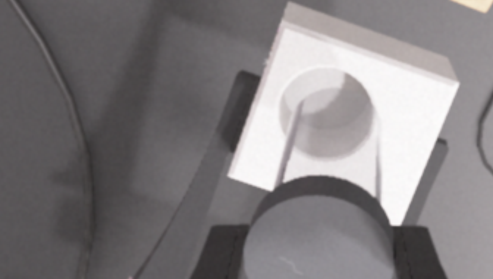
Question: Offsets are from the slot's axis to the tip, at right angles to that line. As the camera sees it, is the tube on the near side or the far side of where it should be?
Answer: the near side
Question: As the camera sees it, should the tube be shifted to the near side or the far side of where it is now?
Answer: the far side
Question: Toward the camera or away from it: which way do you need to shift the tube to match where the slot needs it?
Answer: Away
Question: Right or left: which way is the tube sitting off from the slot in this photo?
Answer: right
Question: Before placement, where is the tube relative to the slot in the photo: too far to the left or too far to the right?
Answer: It's too far to the right.
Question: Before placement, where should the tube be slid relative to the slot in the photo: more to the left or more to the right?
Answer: It should be slid more to the left.
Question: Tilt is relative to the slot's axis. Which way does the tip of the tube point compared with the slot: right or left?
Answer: Right
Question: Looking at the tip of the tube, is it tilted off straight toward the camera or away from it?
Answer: Toward
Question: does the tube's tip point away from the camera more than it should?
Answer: no
